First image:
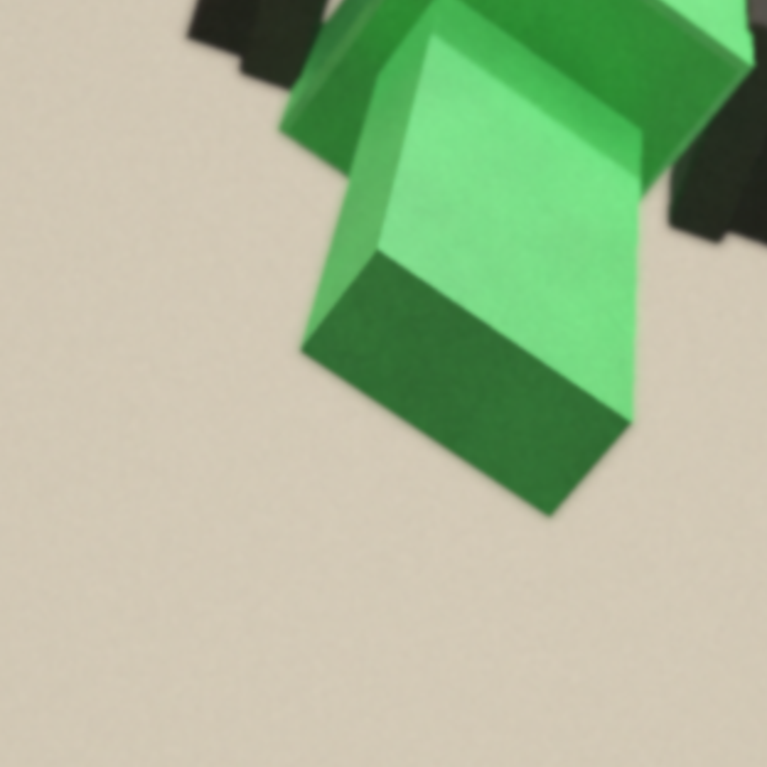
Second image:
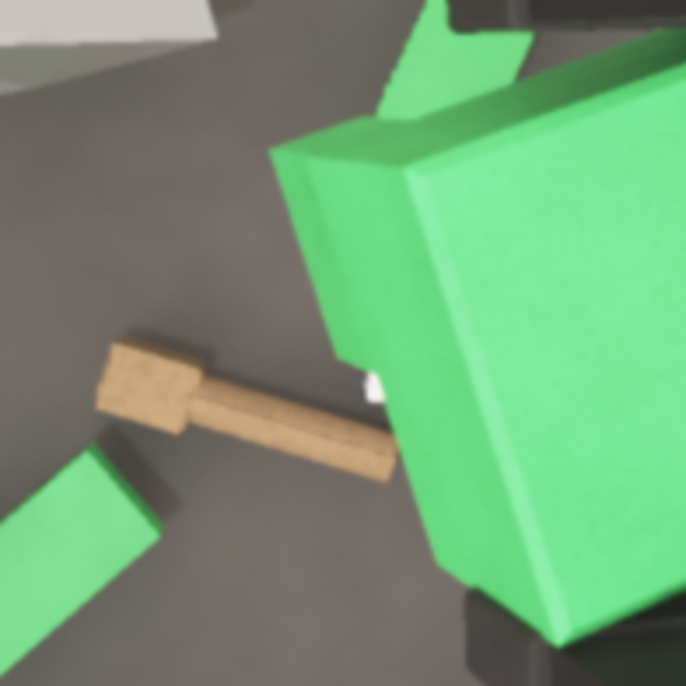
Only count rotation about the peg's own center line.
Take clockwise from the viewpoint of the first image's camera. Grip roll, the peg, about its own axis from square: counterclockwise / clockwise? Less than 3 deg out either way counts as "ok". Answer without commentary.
Clockwise
